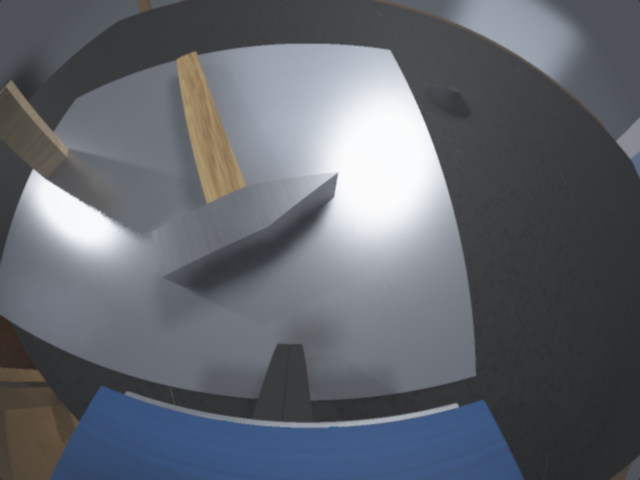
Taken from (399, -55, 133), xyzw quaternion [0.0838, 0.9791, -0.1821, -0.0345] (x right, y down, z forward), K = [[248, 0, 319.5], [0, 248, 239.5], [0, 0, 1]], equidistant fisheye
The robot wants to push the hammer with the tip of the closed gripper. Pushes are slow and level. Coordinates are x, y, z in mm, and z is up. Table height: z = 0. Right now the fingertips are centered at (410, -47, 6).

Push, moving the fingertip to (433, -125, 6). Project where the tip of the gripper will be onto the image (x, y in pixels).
(233, 218)

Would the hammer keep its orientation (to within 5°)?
Yes

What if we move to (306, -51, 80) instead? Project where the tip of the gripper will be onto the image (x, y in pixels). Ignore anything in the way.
(568, 265)

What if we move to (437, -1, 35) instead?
(242, 464)
